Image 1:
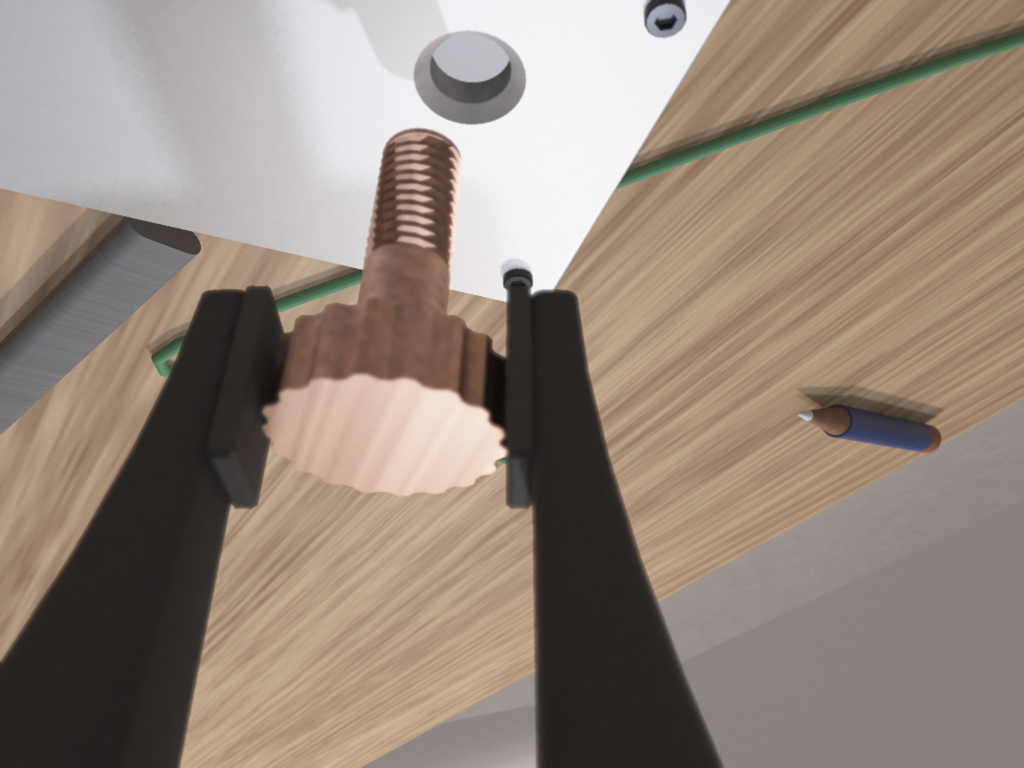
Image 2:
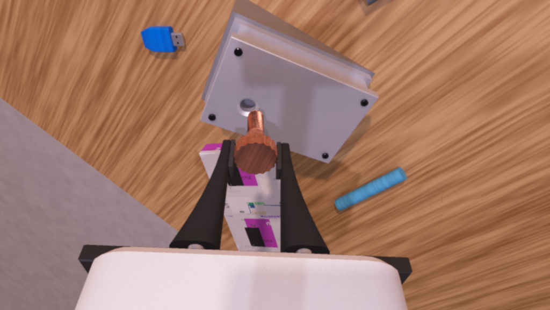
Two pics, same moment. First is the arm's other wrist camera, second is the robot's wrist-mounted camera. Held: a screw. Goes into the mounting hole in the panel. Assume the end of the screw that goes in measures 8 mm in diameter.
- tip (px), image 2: (255, 116)
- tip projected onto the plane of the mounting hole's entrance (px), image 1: (428, 92)
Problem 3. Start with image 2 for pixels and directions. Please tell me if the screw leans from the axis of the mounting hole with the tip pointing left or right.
left
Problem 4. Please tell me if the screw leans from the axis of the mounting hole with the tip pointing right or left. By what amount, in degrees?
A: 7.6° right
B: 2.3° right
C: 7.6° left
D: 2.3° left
D
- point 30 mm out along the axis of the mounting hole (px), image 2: (244, 144)
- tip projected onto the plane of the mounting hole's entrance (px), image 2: (256, 105)
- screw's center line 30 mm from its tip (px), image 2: (255, 156)
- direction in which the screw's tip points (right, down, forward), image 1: [0.04, -0.84, 0.54]
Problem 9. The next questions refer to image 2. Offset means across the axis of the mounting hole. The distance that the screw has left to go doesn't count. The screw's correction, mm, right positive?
-4 mm
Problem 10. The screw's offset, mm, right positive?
4 mm
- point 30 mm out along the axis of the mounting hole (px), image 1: (460, 310)
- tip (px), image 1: (422, 156)
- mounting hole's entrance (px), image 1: (470, 80)
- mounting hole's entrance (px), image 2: (247, 107)
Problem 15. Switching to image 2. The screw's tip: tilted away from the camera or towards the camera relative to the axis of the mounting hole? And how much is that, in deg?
away, 1.0°
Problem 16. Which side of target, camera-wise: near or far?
Near.
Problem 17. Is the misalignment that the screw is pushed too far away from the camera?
No
